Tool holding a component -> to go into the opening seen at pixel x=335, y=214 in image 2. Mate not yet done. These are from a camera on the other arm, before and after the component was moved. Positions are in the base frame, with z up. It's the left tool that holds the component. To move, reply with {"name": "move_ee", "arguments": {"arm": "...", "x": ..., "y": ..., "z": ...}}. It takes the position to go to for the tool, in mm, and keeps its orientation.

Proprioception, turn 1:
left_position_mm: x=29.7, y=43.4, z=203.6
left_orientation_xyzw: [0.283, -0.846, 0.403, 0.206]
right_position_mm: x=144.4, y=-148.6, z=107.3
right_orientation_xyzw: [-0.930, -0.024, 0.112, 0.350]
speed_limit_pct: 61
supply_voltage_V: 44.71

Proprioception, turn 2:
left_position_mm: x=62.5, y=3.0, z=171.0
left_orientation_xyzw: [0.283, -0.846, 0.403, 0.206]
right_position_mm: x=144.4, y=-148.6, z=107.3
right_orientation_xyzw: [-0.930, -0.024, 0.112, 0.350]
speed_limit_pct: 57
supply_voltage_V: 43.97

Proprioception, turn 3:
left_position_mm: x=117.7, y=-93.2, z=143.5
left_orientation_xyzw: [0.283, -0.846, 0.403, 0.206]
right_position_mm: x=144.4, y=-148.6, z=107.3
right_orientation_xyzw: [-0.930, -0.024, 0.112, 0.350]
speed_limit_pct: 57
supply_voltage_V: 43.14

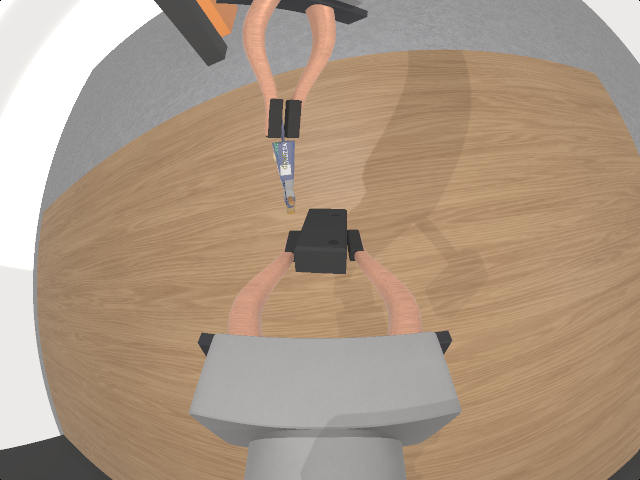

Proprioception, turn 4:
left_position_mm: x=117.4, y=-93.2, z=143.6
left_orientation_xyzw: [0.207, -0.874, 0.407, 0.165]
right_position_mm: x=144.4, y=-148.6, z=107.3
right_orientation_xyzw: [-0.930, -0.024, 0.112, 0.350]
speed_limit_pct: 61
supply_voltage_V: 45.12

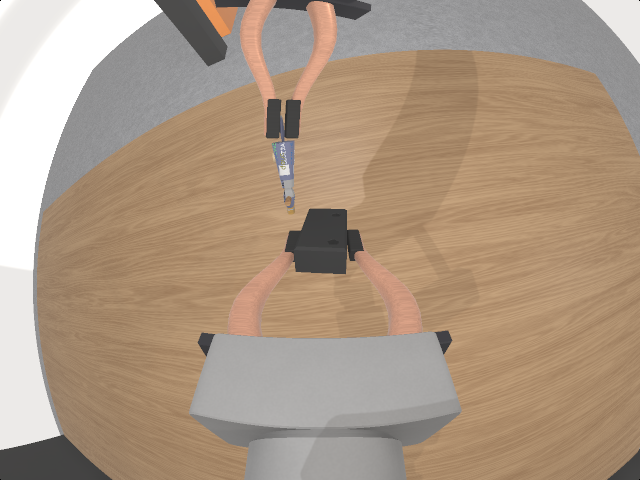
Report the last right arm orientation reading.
[-0.930, -0.024, 0.112, 0.350]
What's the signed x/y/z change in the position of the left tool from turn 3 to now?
x=-0.3, y=0.0, z=0.1
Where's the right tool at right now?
x=144.4, y=-148.6, z=107.3
